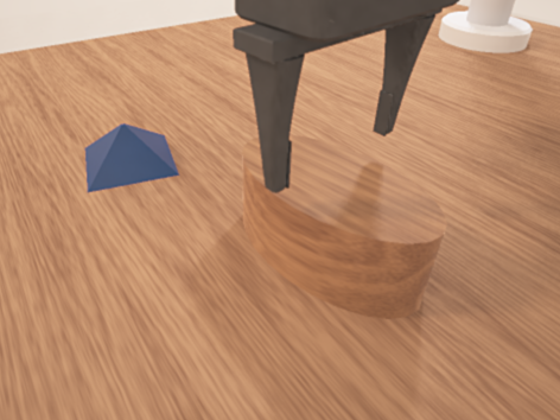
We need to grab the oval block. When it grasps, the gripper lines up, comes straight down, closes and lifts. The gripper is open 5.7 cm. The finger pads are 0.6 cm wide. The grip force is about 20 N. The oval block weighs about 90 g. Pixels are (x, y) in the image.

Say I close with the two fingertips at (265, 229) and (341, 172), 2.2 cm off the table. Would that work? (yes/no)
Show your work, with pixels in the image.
Way in: clear.
The fingers overlap it by 1.8 cm from their tips.
Width at the pads: 4.9 cm
Once gripped, the pads press on it about 10° from head-on.
Weight: about 90 g
Center of mass: (328, 216), 1.4 cm horizontally from the middle of where it's gripped
The pads can hold that.
Answer: yes
